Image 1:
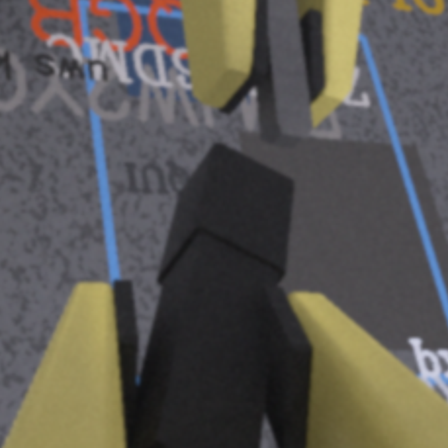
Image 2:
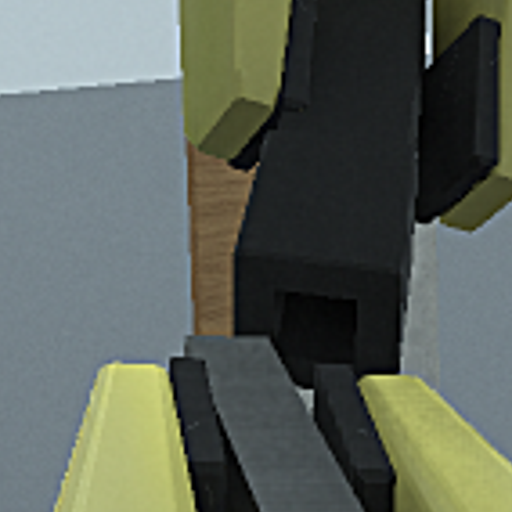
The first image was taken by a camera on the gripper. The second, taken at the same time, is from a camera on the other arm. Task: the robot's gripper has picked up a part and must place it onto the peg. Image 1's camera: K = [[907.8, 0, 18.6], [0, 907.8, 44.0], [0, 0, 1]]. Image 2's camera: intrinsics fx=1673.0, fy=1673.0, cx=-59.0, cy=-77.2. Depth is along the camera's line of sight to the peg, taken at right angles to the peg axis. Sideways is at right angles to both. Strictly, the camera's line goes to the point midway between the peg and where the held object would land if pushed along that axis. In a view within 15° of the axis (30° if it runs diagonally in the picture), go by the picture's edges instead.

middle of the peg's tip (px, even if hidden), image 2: [221, 368]
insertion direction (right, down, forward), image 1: [0.07, -0.82, 0.57]

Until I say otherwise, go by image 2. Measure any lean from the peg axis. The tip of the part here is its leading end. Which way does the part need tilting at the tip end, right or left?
Right
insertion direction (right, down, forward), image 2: [0.02, 0.15, -0.99]
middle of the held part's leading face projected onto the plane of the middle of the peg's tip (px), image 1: [230, 132]

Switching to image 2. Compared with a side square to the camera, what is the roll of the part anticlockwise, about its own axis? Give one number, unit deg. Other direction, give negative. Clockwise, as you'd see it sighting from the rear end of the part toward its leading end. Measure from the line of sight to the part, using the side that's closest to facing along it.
-8
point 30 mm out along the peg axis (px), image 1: [313, 359]
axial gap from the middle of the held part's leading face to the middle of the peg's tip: 8.4 mm

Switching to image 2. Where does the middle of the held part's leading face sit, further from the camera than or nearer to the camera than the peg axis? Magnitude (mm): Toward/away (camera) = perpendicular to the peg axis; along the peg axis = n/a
4.5 mm further

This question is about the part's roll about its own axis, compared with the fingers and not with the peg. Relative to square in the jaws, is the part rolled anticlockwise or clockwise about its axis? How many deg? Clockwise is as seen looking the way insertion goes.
22° clockwise

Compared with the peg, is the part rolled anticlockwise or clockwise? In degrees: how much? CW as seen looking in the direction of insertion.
3° clockwise

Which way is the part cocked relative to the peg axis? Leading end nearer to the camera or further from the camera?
further
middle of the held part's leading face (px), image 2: [314, 328]
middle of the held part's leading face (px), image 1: [235, 187]
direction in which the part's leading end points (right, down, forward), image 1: [0.31, -0.51, 0.80]
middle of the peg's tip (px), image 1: [287, 141]
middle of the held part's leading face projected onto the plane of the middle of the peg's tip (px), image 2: [345, 377]
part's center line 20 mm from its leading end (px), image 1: [215, 298]

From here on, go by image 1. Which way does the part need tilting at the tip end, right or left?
Left

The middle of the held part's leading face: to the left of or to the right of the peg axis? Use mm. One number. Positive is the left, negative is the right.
+7.5
